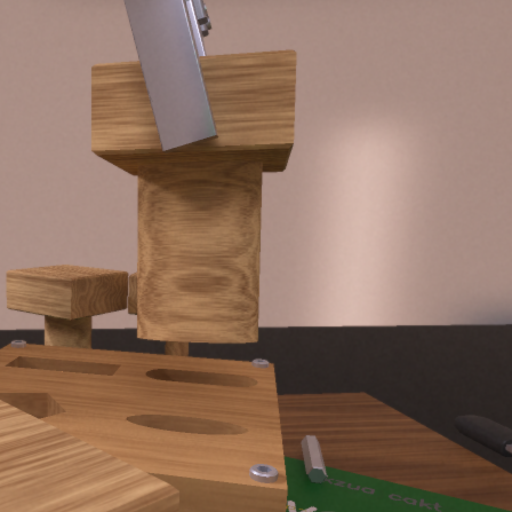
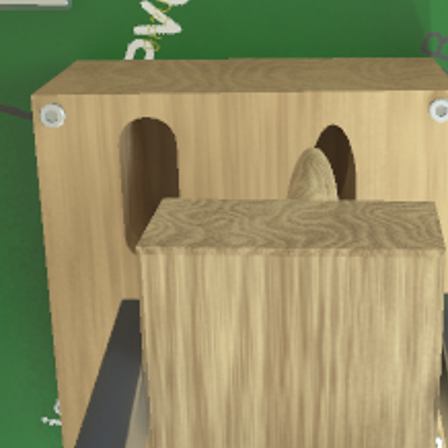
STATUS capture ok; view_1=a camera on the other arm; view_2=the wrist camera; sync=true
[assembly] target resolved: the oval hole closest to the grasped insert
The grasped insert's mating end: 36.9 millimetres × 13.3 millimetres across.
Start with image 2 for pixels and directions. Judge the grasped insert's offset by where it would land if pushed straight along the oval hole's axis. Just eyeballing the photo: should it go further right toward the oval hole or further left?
It should go further right.
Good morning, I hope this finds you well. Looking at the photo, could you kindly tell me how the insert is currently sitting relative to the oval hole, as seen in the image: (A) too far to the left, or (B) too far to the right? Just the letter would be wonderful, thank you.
A
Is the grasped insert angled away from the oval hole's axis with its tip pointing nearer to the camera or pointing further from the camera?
Nearer
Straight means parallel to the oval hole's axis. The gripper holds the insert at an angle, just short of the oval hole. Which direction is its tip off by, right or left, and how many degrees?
Right, 4.1 degrees
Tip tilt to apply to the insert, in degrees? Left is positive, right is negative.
+4.1°
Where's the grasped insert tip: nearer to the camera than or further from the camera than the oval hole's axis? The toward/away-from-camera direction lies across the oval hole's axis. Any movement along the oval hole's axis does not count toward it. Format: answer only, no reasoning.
Nearer
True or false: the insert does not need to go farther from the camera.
False
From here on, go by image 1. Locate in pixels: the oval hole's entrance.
[186, 424]
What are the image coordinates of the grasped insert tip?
[196, 338]
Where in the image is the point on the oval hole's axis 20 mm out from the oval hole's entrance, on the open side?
[189, 360]
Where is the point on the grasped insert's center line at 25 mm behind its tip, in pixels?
[197, 256]
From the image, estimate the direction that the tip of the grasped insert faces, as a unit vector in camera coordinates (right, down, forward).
[0.00, 0.99, 0.10]
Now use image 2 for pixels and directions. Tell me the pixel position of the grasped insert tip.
[312, 214]
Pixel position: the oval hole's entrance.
[333, 187]
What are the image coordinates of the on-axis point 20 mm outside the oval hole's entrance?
[336, 211]
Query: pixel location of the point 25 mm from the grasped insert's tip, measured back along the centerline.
[307, 257]
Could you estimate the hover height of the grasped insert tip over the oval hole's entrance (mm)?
25
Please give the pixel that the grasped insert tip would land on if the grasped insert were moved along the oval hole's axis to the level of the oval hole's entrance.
[310, 183]
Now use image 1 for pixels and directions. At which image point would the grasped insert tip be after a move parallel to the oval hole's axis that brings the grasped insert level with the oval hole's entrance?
[192, 417]
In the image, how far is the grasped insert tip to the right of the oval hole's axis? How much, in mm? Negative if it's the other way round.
2
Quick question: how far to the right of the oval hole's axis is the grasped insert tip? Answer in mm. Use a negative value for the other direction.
2
